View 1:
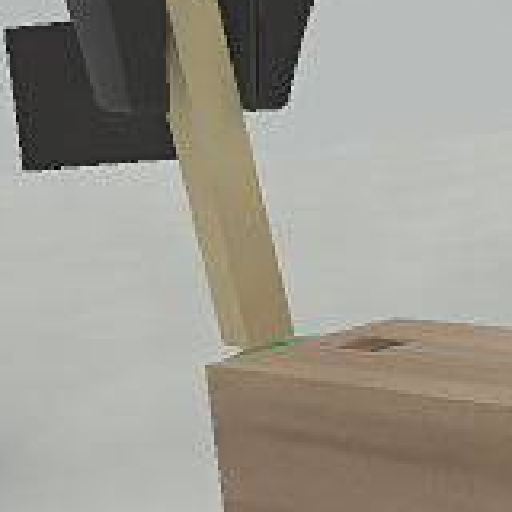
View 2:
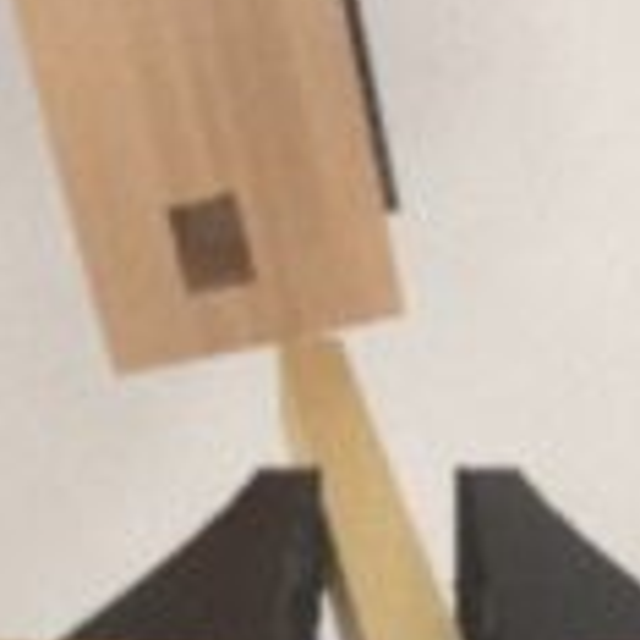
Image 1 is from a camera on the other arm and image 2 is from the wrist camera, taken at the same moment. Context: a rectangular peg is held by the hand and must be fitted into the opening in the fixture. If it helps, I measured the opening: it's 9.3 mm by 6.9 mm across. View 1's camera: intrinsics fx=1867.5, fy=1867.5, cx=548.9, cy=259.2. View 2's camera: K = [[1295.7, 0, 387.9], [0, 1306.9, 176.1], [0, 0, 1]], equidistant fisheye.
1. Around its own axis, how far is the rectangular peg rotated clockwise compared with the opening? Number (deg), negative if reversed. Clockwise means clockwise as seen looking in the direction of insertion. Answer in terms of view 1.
11

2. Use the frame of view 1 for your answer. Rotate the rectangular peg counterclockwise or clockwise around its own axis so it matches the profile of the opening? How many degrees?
11° counterclockwise

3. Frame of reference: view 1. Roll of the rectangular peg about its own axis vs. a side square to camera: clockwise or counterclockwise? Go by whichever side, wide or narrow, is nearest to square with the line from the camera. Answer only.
counterclockwise

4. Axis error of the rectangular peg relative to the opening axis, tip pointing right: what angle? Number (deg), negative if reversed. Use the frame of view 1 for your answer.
6

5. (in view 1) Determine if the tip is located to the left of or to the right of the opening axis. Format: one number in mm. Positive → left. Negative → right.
14.0

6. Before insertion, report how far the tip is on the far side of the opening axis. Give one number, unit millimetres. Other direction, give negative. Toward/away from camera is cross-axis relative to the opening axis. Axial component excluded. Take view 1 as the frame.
8.6

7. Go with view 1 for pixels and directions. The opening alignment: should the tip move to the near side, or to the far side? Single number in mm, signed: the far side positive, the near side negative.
-8.6
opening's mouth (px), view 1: (373, 342)
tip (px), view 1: (258, 339)
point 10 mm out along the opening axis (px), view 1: (364, 261)
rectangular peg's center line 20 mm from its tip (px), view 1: (221, 185)
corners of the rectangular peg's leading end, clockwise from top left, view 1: (222, 344), (266, 330), (295, 335), (249, 349)
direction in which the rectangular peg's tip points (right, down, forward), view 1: [0.20, 0.96, 0.17]
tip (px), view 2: (309, 377)
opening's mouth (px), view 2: (210, 248)
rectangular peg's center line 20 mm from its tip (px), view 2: (342, 481)
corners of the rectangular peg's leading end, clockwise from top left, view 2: (276, 340), (339, 335), (340, 413), (279, 418)
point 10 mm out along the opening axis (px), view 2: (207, 286)
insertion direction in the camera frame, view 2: [-0.10, -0.28, 0.95]
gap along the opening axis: 0.6 mm
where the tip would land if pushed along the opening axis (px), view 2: (308, 375)
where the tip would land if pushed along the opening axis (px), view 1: (259, 344)
